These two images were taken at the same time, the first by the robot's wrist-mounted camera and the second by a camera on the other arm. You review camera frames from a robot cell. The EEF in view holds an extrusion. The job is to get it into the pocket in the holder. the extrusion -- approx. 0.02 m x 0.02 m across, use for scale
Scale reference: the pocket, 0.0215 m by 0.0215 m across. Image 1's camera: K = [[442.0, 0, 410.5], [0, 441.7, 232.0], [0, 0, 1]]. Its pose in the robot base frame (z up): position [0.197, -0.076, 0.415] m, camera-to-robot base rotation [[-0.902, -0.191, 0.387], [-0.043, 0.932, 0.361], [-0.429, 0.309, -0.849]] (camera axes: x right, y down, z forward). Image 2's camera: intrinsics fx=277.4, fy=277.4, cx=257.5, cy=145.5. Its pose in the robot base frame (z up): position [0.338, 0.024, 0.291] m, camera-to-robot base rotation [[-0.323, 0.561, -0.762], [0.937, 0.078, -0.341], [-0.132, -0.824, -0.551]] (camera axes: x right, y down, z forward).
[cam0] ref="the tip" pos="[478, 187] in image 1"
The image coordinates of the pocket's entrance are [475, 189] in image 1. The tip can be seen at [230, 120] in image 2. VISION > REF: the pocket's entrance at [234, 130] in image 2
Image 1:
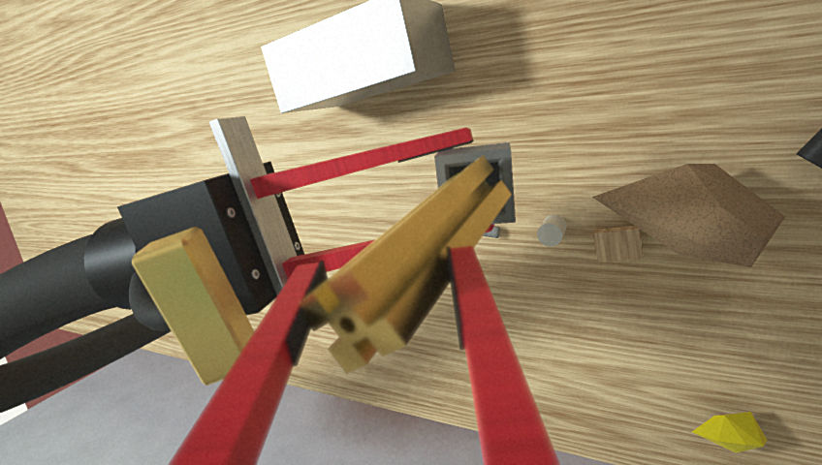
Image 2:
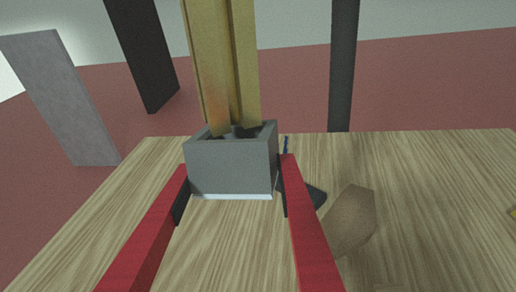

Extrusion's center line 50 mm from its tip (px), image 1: [437, 230]
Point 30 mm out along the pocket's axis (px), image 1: [471, 206]
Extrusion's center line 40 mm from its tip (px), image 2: [216, 16]
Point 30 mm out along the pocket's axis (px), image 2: [225, 54]
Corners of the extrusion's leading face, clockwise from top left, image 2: [201, 116], [244, 106], [261, 124], [213, 137]
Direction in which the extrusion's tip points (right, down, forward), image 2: [0.07, 0.84, 0.54]
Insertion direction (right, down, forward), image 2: [0.09, 0.94, 0.32]
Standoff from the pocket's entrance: 3.9 mm
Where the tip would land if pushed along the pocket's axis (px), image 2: [231, 129]
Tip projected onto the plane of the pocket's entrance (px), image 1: [478, 185]
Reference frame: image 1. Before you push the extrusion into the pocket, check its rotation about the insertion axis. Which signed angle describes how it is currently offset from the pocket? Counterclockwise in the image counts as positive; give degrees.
+31°
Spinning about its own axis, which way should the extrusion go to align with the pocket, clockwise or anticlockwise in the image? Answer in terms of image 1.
It should go clockwise.
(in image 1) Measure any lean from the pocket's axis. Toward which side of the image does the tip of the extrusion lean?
Right
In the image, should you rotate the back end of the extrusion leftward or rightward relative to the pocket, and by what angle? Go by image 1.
Rightward, 13°
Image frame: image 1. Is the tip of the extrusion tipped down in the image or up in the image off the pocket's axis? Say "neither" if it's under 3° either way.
Up
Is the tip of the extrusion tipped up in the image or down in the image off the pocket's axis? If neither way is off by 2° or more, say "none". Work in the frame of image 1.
Up
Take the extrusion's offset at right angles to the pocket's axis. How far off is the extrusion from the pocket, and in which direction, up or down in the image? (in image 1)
1.8 mm up
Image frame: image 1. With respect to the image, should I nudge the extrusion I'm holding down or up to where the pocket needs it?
down
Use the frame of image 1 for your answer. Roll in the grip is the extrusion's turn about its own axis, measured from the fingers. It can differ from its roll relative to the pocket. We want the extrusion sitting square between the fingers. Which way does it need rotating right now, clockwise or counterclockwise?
It needs rotating clockwise, by 32°.
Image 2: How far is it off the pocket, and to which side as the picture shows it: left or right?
1.0 mm to the left
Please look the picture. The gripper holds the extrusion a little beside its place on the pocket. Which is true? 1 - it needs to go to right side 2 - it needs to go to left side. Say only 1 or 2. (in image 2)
1
